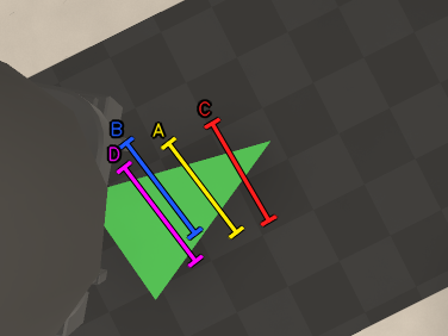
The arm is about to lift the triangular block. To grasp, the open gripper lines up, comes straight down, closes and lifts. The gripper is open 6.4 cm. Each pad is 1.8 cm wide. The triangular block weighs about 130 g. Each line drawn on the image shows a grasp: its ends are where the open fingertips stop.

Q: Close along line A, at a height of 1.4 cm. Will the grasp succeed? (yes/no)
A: yes
